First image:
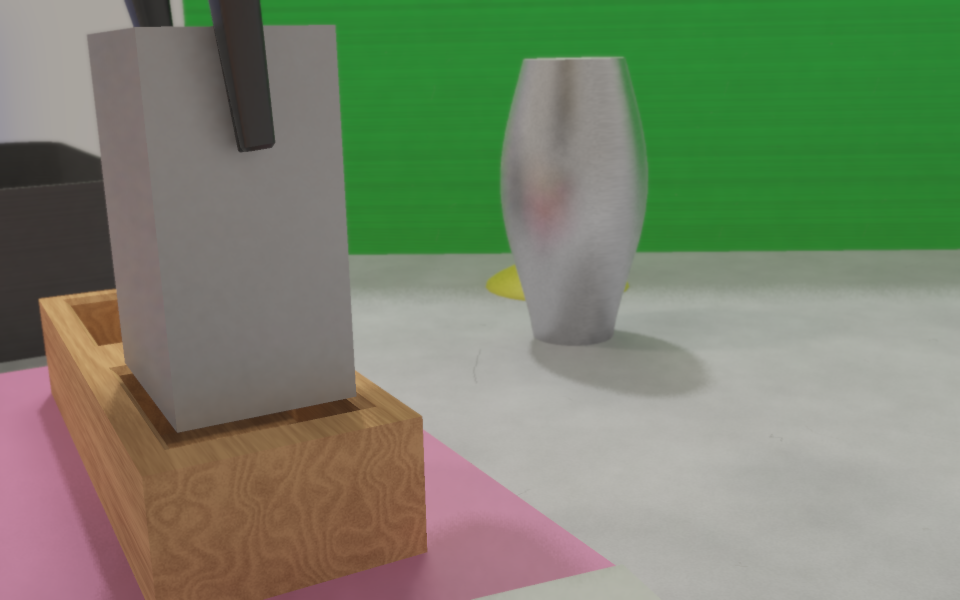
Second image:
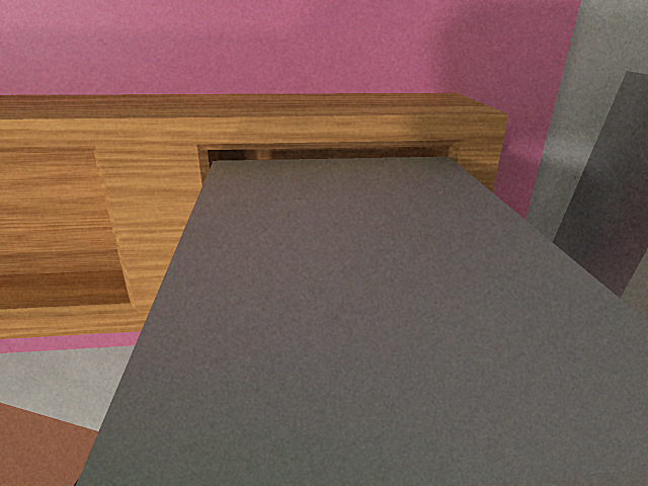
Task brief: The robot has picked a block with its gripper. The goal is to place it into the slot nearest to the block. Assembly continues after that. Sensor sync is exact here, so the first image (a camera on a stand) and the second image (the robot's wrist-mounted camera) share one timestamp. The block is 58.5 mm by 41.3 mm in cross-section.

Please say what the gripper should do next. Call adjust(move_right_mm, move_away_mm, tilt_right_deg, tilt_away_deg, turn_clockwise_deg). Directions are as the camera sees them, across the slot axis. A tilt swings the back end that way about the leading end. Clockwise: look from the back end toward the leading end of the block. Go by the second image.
adjust(-0.1, 0.0, 0, 0, 0)
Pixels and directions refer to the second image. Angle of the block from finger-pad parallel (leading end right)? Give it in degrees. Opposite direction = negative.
-5
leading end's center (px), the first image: [233, 378]
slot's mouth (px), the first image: [234, 385]
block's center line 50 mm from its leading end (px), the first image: [215, 177]
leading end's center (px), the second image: [332, 233]
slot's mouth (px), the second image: [330, 230]
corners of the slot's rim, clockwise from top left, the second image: [206, 152], [452, 148], [430, 292], [224, 302]
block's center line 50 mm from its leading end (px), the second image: [366, 367]
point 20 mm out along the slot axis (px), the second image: [340, 267]
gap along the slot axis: 0.0020 m
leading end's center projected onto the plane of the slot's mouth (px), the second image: [331, 230]
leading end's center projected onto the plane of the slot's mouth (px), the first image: [234, 386]
